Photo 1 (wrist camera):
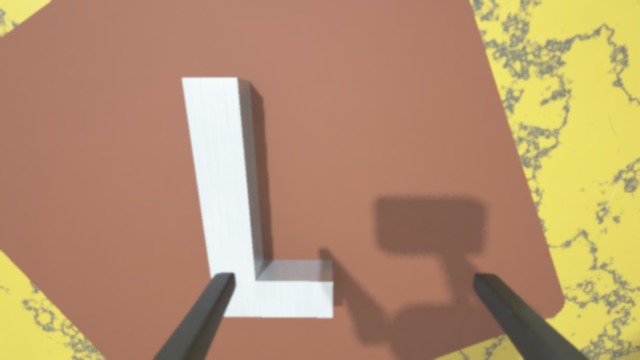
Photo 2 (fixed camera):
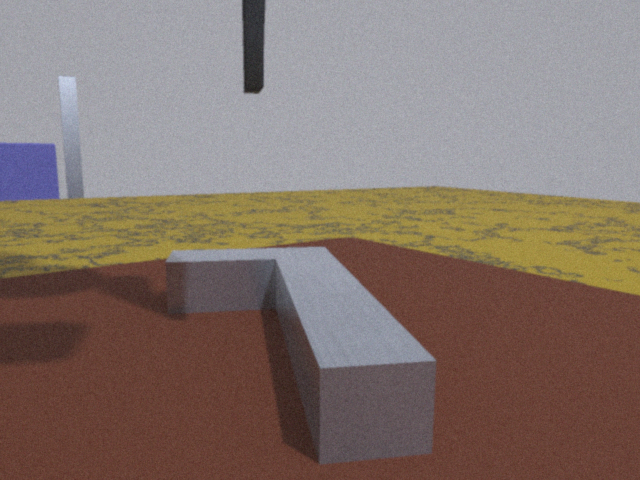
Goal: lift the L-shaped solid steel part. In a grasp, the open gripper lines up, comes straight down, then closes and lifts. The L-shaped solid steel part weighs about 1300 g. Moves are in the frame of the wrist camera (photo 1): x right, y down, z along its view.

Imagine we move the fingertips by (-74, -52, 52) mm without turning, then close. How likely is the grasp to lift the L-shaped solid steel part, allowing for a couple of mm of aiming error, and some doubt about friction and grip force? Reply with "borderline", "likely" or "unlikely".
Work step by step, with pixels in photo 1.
Open fingertips: (132, 151) and (285, 150)
Their height above the table: 35 mm
Way in: clear.
Between the pads: nothing. They close 9 mm short of it.
Answer: unlikely
